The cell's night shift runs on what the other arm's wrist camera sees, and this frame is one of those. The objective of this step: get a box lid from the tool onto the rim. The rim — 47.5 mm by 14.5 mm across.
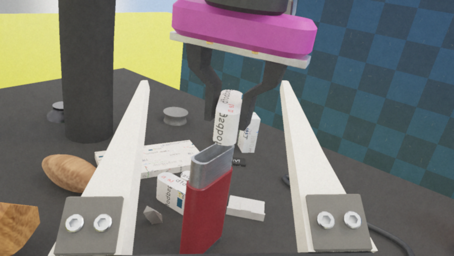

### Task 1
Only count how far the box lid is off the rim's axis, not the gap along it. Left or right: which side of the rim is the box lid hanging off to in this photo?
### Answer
right

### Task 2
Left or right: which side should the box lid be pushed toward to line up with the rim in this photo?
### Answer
left

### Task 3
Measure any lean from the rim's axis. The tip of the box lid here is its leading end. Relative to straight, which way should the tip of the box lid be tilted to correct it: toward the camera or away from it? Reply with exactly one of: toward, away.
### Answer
toward

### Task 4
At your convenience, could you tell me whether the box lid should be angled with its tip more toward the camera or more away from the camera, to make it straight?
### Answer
Toward

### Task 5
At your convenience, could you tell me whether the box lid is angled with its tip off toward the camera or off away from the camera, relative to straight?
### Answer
Away

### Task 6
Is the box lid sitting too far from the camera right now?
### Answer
Yes

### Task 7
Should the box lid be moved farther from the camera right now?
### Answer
No

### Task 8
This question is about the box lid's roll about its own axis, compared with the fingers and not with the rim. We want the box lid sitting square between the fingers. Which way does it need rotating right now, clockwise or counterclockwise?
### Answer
It needs rotating clockwise, by 15°.

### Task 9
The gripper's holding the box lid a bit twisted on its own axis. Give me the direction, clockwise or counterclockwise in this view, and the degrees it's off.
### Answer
Counterclockwise, 15°

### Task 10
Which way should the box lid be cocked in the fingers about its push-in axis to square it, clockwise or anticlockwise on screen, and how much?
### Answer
clockwise, 15°

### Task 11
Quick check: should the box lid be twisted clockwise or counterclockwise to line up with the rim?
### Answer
clockwise

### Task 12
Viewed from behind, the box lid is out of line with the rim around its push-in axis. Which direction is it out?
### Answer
Counterclockwise

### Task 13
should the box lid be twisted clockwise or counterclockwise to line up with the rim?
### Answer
clockwise
